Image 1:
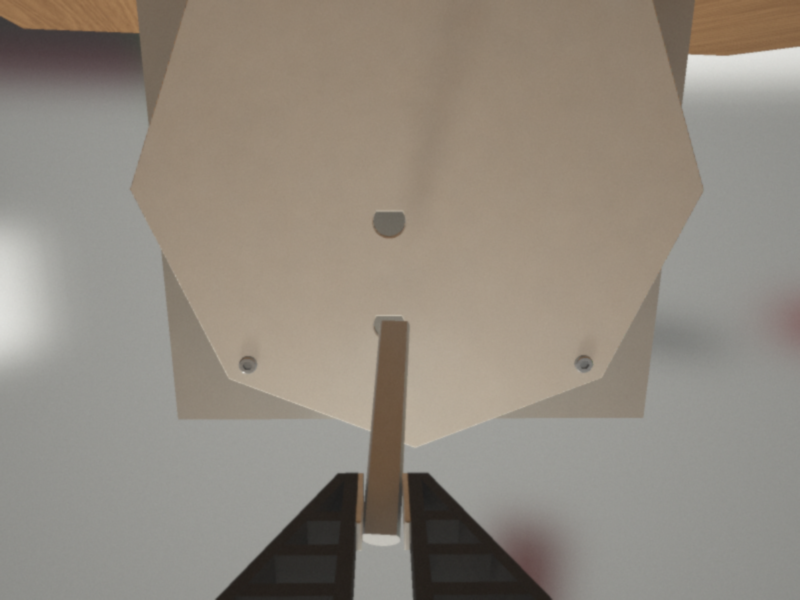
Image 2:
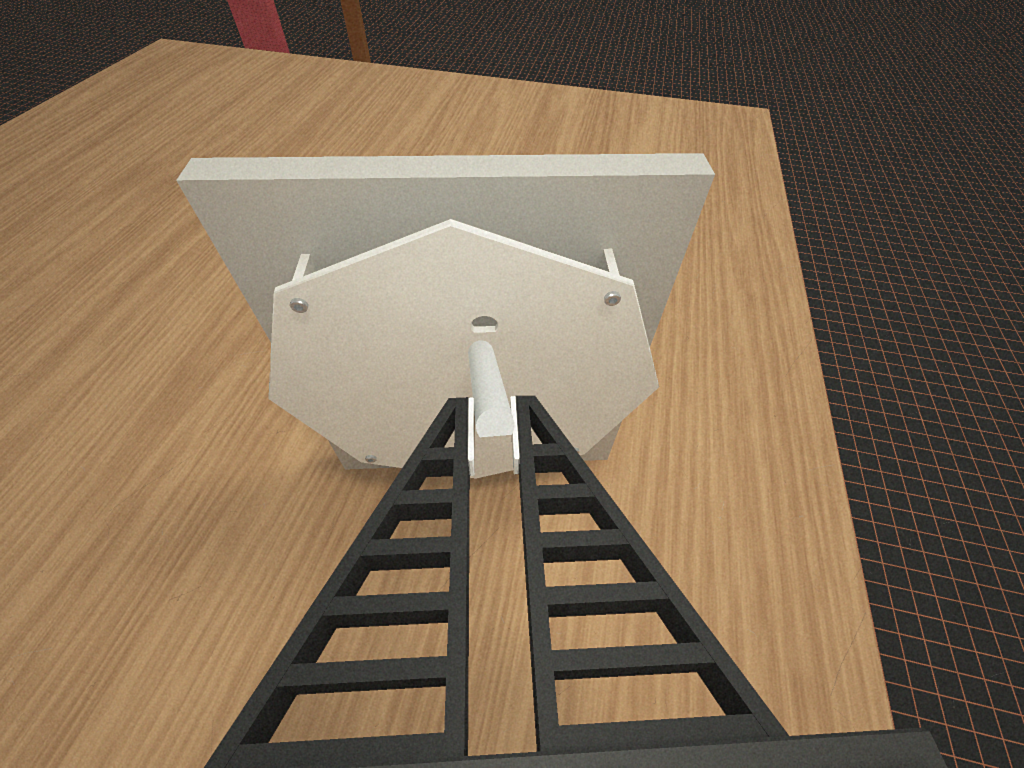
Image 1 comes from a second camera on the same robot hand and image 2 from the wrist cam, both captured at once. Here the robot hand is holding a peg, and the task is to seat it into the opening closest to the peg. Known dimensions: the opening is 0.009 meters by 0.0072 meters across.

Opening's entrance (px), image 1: (389, 325)
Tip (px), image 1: (394, 326)
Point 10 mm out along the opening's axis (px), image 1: (389, 336)
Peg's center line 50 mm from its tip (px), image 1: (383, 502)
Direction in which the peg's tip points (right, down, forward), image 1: [0.06, -0.76, 0.65]
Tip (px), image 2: (480, 352)
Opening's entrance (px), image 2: (484, 326)
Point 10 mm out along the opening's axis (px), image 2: (485, 348)
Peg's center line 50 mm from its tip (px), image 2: (492, 411)
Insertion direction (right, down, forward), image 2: [-0.05, -0.80, 0.60]
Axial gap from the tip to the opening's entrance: 9.4 mm
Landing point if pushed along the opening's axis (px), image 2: (480, 331)
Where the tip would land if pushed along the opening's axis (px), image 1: (394, 316)
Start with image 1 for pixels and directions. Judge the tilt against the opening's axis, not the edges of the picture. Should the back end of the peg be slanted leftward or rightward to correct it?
It should be slanted rightward.
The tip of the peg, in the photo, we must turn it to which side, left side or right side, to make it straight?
left
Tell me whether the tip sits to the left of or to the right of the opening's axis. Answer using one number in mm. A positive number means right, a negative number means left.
1.6
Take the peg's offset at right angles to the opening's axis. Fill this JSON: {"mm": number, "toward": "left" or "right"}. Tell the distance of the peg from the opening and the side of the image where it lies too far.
{"mm": 1.6, "toward": "right"}
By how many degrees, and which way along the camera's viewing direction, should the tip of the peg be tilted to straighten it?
33° away from the camera
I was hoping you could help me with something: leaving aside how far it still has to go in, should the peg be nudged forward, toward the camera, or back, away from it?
back
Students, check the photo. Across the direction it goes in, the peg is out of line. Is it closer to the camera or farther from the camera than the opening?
Closer
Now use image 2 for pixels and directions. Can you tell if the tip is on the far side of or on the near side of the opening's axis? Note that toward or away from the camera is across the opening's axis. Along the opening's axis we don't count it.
Far side
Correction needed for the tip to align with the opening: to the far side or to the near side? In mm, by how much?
Near side, 2.8 mm
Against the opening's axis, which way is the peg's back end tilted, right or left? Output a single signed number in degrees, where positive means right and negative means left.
3
